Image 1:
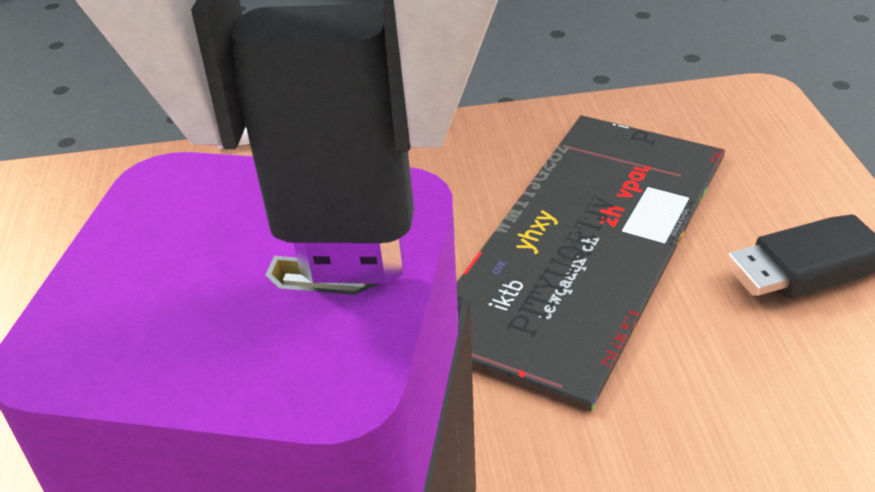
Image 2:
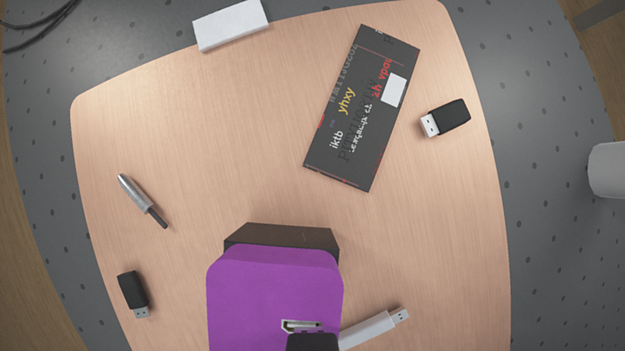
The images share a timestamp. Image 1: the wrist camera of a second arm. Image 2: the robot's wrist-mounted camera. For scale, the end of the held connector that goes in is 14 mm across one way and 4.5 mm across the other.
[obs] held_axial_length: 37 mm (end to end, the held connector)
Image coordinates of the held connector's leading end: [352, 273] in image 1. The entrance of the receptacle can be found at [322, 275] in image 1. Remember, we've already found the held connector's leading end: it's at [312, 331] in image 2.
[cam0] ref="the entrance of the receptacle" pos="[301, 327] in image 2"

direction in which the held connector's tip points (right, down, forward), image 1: [0.07, 0.77, 0.64]
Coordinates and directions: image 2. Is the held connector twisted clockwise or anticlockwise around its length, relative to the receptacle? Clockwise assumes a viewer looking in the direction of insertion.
anticlockwise
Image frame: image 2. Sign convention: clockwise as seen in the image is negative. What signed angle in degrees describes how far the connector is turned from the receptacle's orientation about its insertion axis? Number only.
5.0
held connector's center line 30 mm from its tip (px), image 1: [318, 77]
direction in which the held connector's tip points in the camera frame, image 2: [0.01, 0.01, 1.00]
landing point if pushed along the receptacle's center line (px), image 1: [353, 281]
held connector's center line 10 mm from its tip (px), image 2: [312, 344]
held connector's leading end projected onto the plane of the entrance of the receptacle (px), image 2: [312, 329]
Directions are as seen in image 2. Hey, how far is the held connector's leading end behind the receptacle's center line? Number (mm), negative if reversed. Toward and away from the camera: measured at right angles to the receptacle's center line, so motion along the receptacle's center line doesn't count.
+0.8
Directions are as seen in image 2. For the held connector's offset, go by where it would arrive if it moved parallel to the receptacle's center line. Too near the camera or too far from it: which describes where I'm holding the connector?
Too far from it.
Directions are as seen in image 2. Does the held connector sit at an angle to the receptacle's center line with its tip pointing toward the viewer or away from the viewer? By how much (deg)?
away, 0.6°
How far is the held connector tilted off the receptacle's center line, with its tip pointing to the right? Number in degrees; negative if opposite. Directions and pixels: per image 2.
+1.4
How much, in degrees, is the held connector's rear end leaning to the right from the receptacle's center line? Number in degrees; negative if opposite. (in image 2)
-1.4
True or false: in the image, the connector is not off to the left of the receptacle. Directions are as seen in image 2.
True
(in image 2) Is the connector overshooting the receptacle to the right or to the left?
right
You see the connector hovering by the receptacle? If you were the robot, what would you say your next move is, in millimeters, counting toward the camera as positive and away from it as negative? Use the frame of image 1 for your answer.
-2.1 mm
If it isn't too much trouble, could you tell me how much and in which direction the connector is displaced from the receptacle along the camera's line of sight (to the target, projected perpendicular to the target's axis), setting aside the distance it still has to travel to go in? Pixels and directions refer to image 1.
2.1 mm toward the camera
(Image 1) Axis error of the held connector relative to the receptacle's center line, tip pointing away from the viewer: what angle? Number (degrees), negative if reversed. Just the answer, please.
-1.0
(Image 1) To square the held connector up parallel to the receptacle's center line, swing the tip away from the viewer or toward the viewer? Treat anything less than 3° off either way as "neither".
neither
